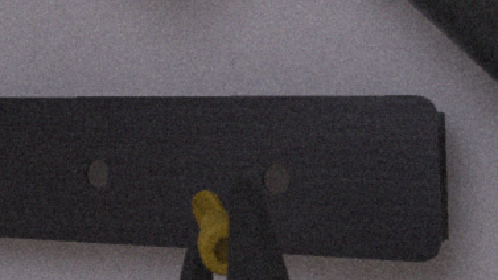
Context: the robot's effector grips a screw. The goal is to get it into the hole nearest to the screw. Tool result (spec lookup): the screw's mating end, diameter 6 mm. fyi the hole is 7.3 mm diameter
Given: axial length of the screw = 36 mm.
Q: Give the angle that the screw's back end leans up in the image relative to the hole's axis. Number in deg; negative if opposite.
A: -13

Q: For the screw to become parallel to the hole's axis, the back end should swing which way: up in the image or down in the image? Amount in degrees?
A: Up, 13°

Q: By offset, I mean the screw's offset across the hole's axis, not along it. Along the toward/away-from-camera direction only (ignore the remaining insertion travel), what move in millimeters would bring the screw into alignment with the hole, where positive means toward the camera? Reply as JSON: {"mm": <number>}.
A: {"mm": 1.8}

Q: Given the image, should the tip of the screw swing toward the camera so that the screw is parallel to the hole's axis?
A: Yes

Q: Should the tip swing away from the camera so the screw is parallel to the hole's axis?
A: No

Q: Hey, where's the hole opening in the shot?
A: (275, 179)

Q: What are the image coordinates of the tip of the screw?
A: (205, 204)

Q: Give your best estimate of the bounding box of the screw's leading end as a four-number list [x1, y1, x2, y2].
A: [192, 190, 218, 217]

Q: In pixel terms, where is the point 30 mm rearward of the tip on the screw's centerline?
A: (223, 241)

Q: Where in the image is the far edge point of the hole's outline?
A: (261, 180)

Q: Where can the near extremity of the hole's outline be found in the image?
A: (289, 177)

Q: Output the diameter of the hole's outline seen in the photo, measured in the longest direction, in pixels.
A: 30 px

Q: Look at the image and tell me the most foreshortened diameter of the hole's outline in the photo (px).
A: 28 px

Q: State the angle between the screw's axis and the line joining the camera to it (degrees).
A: 14°

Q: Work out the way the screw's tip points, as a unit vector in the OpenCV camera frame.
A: [-0.13, 0.05, 0.99]

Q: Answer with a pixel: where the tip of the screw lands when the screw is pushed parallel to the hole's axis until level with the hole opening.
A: (270, 195)

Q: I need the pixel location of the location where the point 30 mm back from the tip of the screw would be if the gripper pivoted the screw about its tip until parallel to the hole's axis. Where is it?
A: (139, 213)
